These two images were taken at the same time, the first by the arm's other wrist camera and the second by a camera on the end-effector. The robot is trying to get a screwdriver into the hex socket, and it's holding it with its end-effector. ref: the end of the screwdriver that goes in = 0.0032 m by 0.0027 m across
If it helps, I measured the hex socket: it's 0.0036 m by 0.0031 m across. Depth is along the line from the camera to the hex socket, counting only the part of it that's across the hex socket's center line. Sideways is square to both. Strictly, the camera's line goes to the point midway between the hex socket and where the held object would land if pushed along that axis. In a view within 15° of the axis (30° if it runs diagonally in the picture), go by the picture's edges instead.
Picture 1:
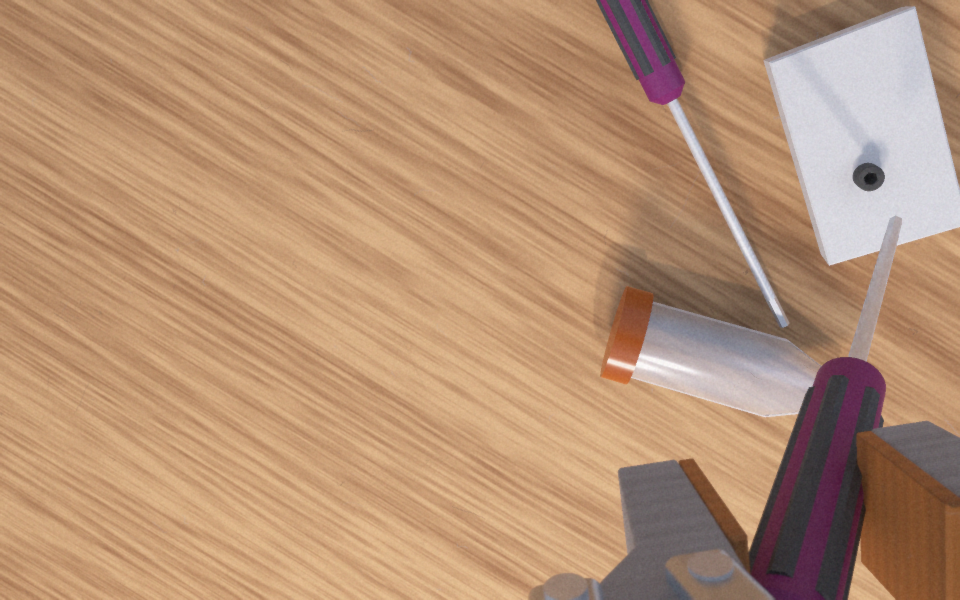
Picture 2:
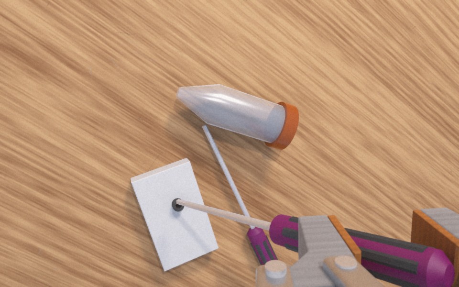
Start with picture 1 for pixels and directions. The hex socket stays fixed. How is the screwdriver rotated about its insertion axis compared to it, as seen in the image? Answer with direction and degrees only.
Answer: clockwise 13 degrees
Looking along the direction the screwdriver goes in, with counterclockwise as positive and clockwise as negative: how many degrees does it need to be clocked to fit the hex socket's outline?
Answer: 13°
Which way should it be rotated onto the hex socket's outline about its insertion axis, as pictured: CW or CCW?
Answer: CCW
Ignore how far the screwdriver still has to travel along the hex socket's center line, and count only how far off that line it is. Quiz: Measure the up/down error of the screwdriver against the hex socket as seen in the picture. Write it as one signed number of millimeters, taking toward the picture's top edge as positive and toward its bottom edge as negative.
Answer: -8 mm
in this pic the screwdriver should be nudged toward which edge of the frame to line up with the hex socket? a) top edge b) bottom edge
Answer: a
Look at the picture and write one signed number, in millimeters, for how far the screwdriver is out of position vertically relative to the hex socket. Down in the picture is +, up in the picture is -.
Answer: +8 mm
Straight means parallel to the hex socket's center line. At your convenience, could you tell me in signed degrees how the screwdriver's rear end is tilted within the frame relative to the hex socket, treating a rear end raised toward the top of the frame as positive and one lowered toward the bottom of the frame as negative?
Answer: -9°
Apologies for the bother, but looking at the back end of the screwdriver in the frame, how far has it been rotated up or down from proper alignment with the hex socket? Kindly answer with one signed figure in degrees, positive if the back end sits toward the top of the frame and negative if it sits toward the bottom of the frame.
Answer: -9°
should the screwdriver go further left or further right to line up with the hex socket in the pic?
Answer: further left
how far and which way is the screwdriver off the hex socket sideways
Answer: 3 mm right
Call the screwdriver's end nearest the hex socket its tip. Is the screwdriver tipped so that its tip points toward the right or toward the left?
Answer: Its tip points toward the right.
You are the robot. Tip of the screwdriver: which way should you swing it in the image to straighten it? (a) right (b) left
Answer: b
